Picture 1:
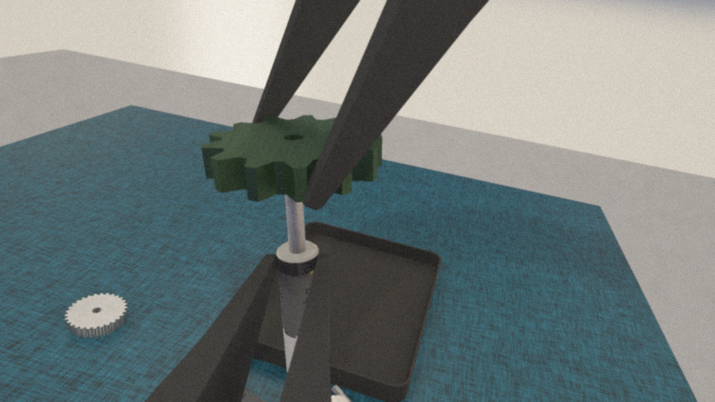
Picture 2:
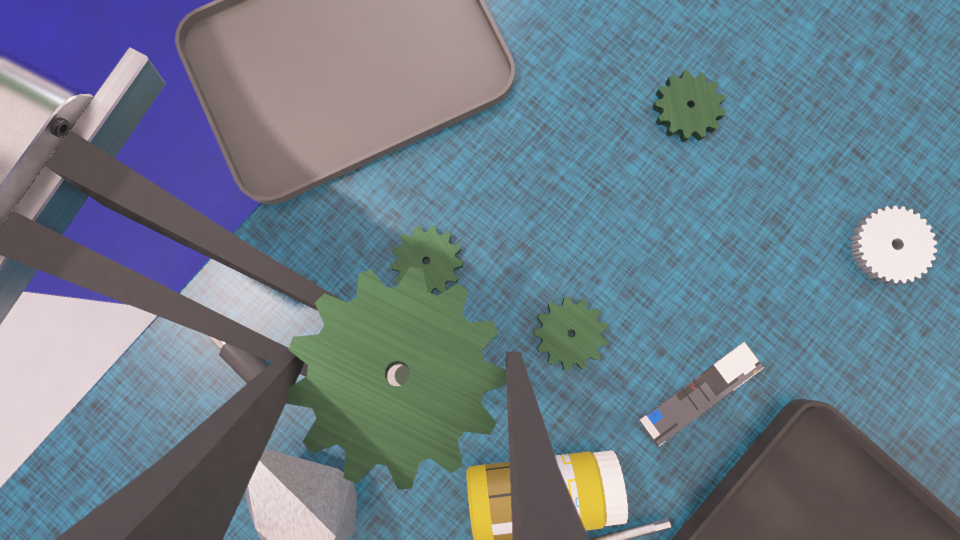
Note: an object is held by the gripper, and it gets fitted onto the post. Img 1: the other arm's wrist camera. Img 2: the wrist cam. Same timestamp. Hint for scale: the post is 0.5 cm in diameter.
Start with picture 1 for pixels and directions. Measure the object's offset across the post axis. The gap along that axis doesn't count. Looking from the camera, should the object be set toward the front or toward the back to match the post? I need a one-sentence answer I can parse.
It should be set toward the back.
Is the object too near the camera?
Yes
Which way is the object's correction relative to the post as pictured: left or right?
Left
